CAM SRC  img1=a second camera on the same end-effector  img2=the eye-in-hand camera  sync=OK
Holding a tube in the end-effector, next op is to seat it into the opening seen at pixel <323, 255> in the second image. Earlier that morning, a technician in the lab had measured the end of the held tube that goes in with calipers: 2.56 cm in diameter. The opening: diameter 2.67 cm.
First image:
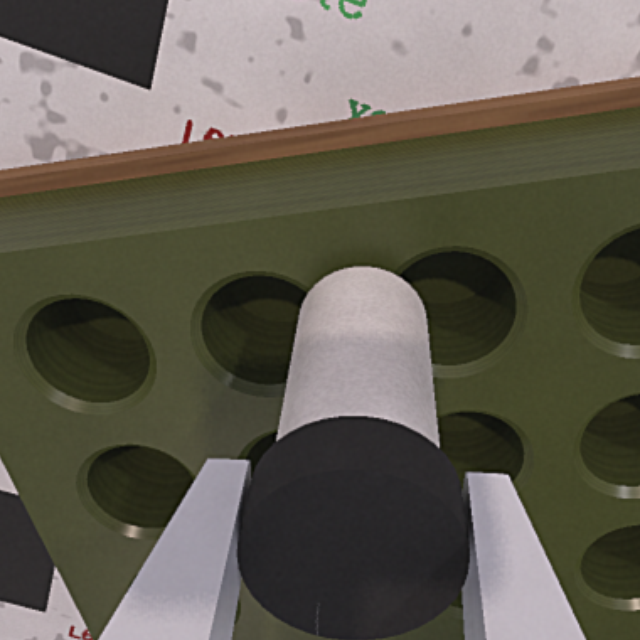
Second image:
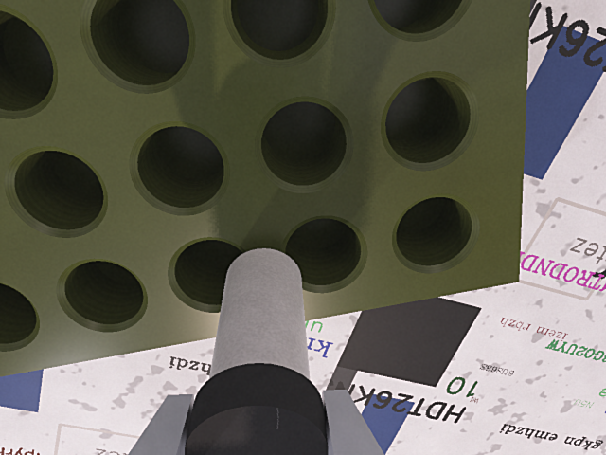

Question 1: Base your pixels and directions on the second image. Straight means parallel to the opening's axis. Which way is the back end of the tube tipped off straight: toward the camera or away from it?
The back end is tipped away from the camera.
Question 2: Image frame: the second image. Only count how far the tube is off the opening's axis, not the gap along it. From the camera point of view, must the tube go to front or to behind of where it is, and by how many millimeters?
To front, 4.8 mm
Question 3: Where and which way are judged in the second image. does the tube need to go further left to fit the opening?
no
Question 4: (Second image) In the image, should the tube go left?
No
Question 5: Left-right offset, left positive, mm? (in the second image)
21.2 mm
